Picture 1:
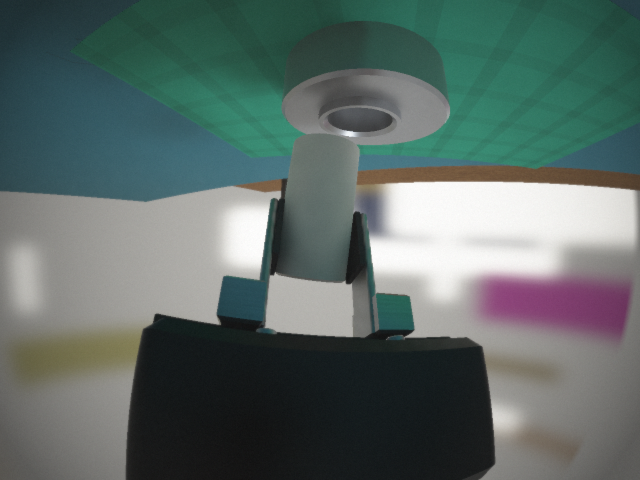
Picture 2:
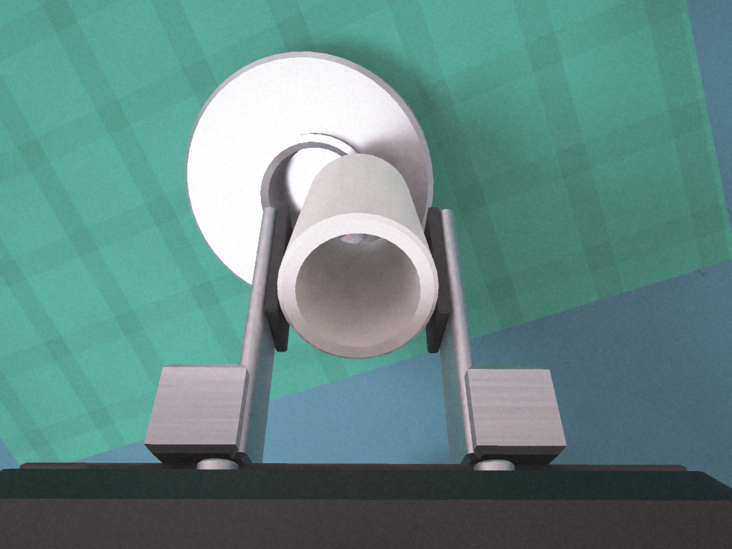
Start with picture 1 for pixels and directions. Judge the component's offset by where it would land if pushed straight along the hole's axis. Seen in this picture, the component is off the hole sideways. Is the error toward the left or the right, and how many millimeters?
Toward the left, 14.8 mm
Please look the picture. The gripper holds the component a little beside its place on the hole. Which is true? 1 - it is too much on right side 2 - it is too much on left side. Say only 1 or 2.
2
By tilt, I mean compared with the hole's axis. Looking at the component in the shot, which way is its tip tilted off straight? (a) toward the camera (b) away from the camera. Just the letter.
b
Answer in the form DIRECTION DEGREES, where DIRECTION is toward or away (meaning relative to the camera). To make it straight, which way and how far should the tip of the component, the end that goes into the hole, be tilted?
toward 6
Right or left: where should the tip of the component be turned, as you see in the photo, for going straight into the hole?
left
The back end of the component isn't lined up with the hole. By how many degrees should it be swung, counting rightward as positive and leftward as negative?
+5°
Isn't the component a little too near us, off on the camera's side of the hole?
Yes
